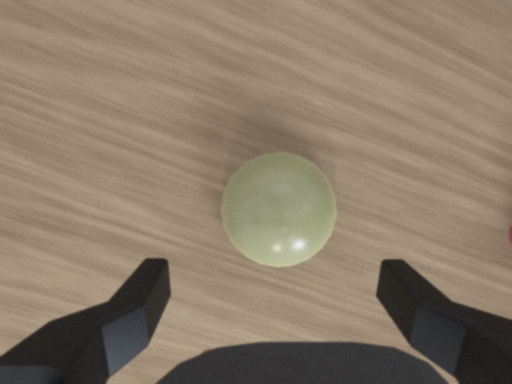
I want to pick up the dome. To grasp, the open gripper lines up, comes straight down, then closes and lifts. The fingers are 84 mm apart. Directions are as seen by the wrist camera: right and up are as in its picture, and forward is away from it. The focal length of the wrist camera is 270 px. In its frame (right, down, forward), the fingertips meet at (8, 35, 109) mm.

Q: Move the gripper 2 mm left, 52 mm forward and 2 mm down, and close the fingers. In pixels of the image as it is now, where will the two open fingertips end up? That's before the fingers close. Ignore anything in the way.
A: (194, 253) and (335, 253)

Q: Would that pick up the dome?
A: No.

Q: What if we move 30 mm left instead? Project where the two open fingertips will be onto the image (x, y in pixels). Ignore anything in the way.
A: (95, 278) and (303, 279)
